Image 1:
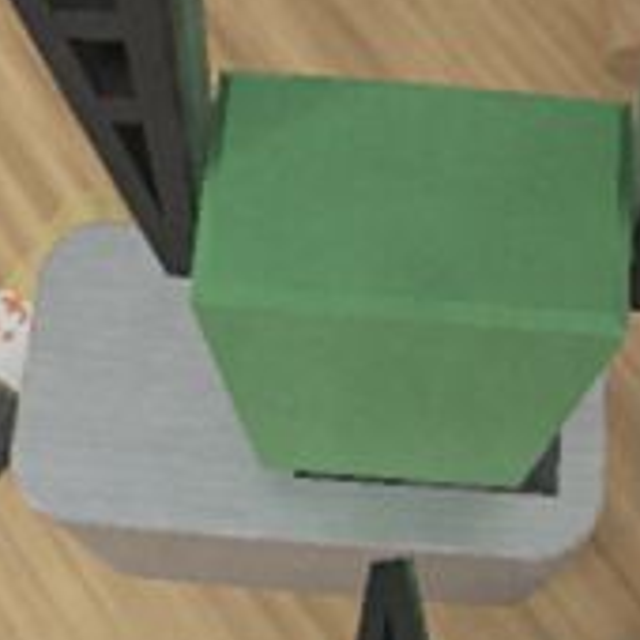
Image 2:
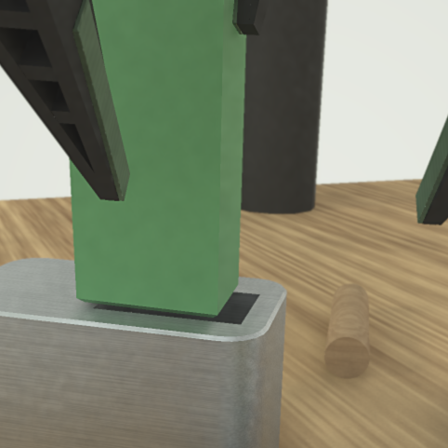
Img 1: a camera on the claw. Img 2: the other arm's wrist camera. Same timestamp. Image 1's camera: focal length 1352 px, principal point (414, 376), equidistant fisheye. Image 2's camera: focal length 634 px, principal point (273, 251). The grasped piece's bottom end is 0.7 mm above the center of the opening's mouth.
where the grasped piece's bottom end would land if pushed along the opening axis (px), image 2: (160, 299)
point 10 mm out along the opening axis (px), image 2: (180, 257)
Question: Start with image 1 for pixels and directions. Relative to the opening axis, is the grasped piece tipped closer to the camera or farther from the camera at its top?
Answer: closer
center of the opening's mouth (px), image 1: (431, 409)
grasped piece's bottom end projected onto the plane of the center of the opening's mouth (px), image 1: (394, 406)
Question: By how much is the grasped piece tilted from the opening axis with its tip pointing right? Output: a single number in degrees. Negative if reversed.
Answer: -1
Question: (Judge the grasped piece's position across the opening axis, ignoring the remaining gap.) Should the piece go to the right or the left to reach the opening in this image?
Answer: The right
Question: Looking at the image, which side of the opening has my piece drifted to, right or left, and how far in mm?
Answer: Left, 4.5 mm
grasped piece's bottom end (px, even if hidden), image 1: (394, 405)
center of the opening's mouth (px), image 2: (180, 301)
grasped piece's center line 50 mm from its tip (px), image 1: (408, 280)
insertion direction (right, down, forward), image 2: [-0.04, 0.96, 0.26]
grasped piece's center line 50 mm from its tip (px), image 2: (158, 60)
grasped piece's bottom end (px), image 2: (160, 296)
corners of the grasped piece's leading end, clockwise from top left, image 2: (84, 302), (115, 277), (231, 290), (213, 317)
